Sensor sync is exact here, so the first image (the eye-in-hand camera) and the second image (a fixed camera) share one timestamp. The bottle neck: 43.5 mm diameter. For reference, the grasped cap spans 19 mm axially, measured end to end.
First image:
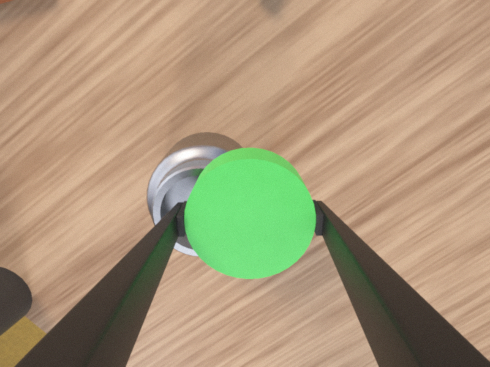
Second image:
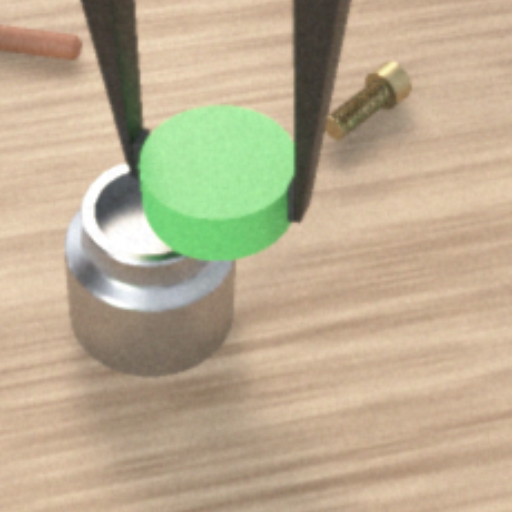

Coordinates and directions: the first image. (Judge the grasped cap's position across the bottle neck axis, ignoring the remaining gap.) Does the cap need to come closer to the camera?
No.

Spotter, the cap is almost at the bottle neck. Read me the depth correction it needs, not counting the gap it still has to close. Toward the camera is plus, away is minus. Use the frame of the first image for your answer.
-7.7 mm

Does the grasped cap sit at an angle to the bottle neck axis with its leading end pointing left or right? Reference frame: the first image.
Right
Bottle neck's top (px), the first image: [201, 214]
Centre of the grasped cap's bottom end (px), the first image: [249, 203]
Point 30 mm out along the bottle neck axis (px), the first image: [195, 249]
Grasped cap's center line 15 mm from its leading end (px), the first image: [249, 218]
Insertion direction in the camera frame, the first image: [-0.05, -0.32, 0.95]
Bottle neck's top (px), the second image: [150, 209]
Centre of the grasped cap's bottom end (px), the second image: [220, 203]
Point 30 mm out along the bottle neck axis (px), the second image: [149, 143]
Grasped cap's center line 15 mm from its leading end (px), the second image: [218, 169]
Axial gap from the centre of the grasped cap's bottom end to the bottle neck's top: 5.3 mm
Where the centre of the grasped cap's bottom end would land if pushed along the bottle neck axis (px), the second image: [219, 214]
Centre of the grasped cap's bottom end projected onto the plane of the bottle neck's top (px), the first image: [248, 198]

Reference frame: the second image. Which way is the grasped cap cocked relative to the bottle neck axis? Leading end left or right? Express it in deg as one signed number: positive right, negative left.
3

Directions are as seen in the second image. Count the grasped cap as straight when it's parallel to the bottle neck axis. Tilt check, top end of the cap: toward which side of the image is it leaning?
Left
